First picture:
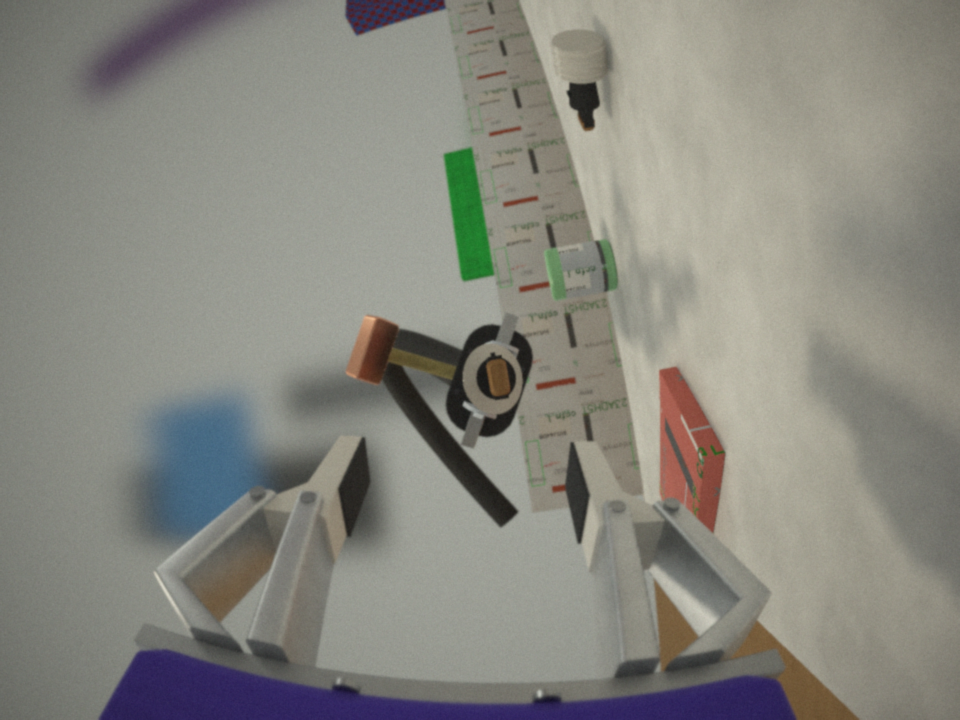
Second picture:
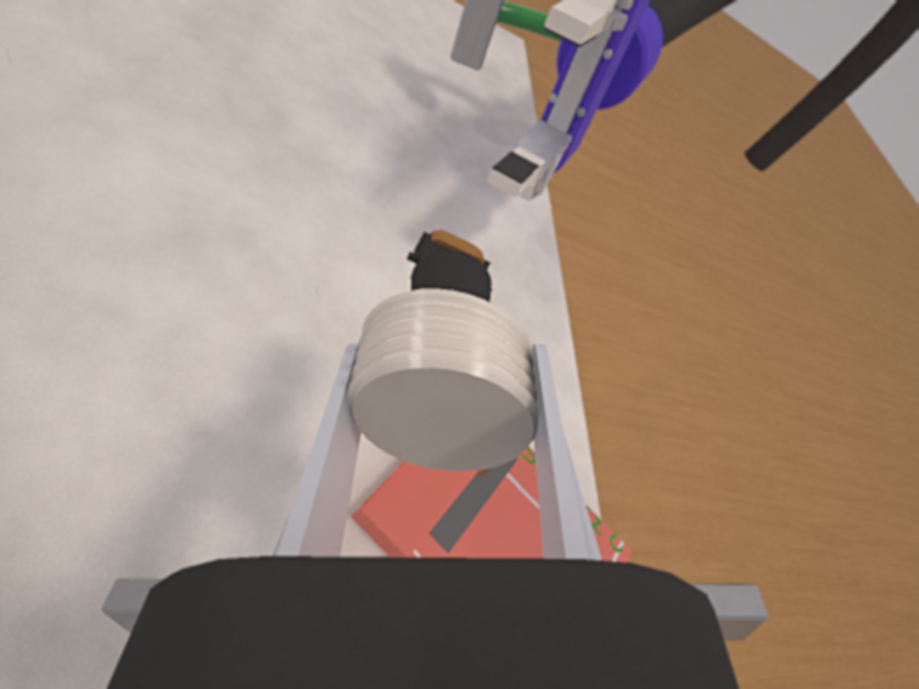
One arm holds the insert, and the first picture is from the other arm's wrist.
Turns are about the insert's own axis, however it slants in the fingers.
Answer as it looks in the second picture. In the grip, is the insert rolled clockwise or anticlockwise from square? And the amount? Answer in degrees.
clockwise, 28.6°
